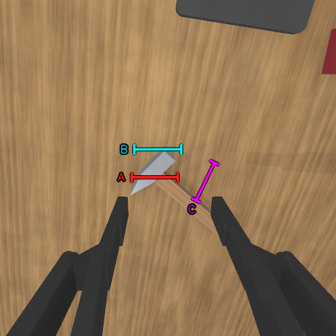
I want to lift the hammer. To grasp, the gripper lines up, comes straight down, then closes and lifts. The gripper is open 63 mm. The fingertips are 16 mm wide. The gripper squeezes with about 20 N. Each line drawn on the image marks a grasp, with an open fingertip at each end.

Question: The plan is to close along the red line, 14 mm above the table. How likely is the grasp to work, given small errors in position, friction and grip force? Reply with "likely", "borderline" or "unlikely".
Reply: likely
